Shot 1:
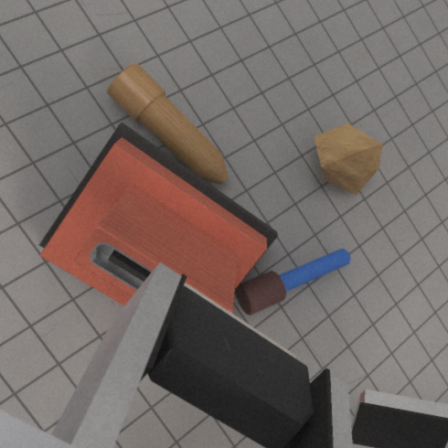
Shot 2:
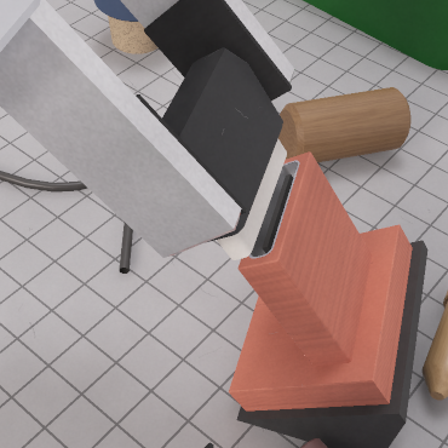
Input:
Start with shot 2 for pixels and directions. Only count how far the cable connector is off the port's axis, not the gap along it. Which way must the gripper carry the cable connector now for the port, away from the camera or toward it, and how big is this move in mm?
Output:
Away from the camera, 20.4 mm.
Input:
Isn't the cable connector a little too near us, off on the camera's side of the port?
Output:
Yes
